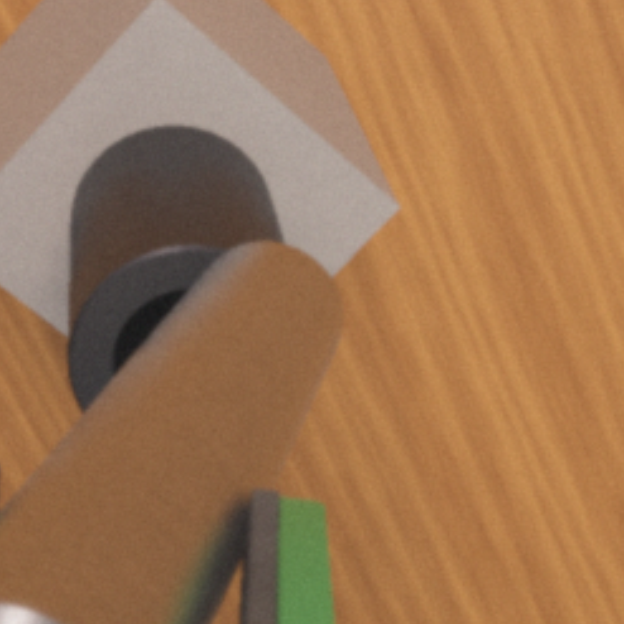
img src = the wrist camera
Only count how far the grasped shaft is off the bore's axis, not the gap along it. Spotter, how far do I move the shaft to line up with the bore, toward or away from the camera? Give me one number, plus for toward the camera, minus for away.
-13 mm

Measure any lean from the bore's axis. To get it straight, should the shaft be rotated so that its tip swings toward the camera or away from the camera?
Toward the camera

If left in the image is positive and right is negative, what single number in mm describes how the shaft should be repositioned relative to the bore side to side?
+10 mm

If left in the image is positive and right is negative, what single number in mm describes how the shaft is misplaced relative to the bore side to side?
-10 mm

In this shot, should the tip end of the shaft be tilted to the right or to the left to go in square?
It should be tilted to the left.

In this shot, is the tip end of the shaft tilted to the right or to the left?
It's tilted to the right.
